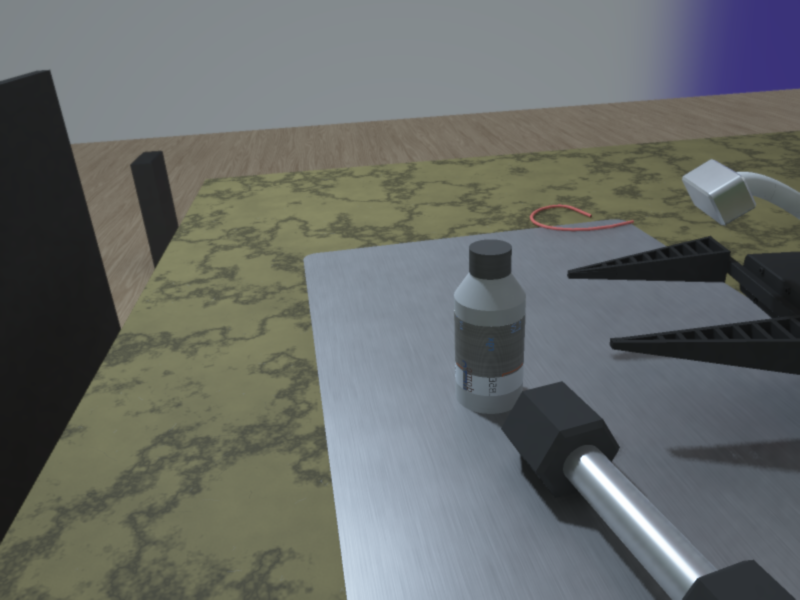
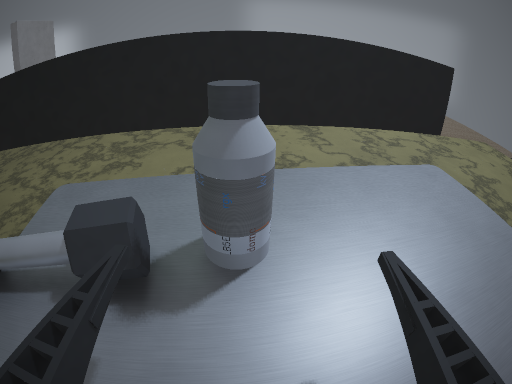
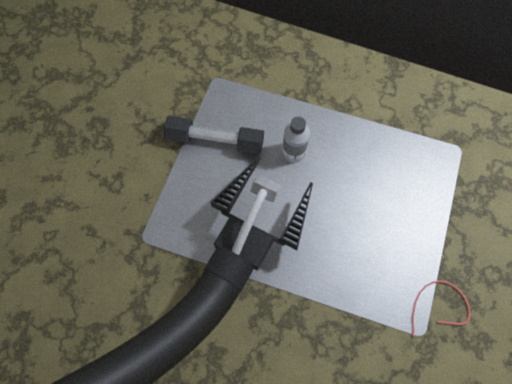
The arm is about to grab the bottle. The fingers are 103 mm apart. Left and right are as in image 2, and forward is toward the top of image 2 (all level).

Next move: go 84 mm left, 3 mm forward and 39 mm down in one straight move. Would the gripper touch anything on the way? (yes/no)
yes
